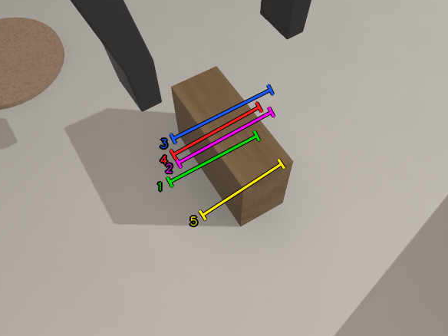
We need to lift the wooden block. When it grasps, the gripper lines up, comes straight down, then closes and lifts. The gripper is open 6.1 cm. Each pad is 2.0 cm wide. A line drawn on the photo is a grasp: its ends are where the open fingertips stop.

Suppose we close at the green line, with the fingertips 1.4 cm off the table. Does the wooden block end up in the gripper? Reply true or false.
true
